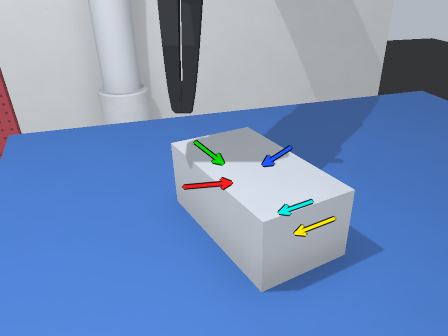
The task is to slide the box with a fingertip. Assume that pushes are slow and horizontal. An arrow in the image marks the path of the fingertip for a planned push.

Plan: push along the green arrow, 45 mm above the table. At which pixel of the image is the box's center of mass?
[253, 196]

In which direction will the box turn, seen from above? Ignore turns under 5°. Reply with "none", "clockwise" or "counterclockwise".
none
